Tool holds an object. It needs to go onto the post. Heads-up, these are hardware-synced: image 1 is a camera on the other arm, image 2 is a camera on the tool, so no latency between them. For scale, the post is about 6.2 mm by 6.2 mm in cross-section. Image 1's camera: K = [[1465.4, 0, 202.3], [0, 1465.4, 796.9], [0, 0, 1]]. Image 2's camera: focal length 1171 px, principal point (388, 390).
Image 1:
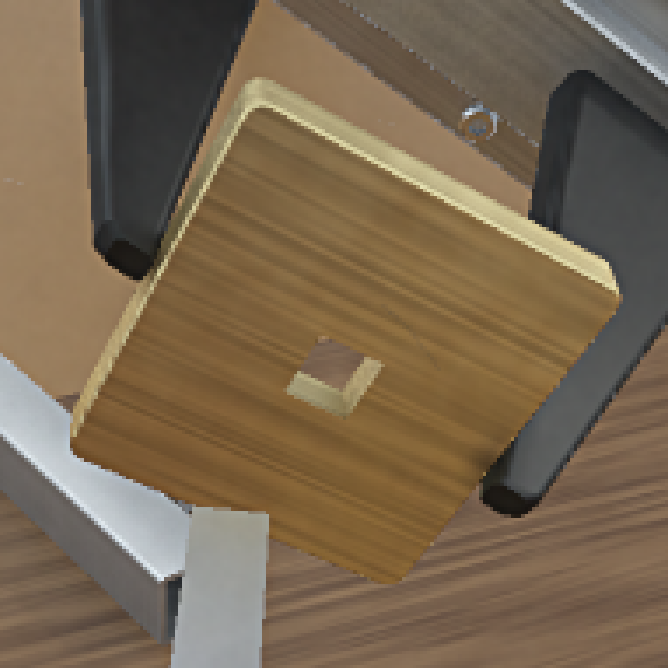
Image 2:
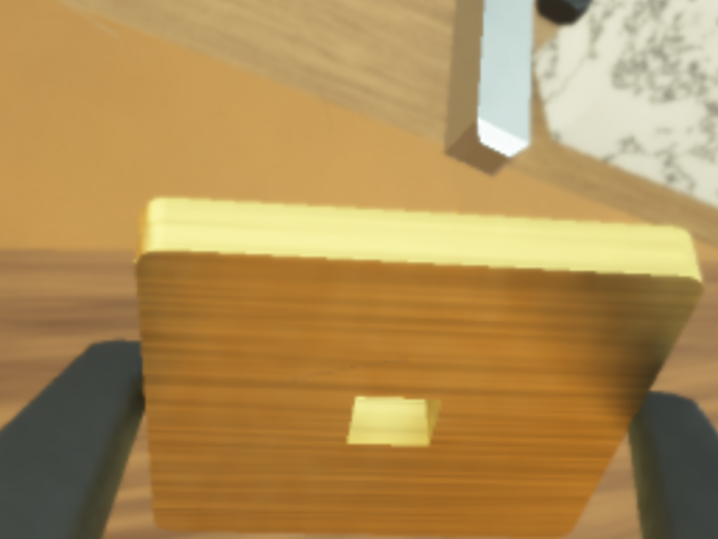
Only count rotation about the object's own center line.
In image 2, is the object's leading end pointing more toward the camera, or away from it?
Away
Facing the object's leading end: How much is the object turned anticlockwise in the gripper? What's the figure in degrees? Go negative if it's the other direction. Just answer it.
4
